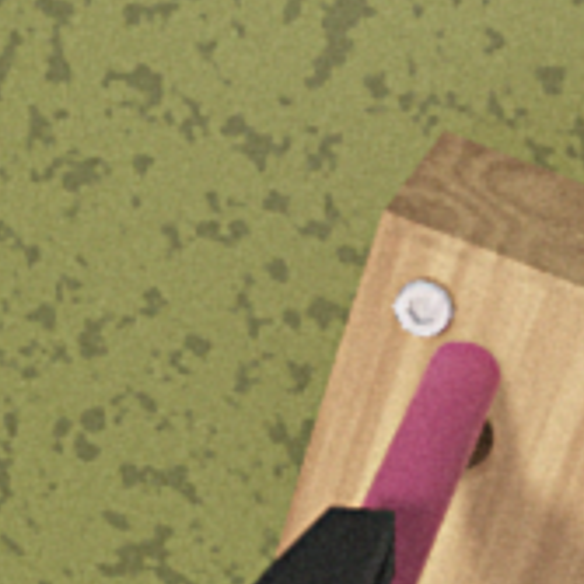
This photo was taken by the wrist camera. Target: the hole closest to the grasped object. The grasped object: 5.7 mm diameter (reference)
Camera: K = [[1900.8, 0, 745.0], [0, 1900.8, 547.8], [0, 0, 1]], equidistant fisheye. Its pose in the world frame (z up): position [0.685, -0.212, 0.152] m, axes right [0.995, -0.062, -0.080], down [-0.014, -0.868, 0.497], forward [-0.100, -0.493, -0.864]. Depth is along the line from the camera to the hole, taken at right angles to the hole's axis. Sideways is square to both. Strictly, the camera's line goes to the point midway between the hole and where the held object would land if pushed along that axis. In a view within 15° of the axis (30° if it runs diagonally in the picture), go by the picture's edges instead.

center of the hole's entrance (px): (452, 438)
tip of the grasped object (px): (466, 369)
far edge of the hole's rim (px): (437, 469)
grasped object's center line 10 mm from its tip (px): (433, 443)
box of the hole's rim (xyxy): [413, 402, 491, 474]
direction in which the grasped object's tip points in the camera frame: [0.12, -0.61, 0.78]
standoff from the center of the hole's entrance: 0.5 mm
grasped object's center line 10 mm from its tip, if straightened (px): (437, 427)
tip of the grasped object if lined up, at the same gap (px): (451, 441)
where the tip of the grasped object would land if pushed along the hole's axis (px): (467, 366)

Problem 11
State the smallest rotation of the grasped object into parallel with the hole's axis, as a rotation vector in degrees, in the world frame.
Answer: [-8, 3, 0]

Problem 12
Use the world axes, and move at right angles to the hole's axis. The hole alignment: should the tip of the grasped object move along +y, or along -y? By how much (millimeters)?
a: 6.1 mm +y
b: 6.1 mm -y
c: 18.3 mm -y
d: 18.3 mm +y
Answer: b

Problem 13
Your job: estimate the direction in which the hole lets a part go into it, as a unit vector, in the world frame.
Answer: [0.00, 0.00, -1.00]

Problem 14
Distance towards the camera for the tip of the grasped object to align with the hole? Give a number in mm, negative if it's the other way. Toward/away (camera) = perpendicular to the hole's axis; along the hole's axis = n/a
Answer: -6.3

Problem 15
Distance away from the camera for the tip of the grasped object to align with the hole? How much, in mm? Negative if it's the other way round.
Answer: +6.3

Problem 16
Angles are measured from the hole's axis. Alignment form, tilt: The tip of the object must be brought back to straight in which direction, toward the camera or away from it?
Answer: The tip must be brought back 8° away from the camera.
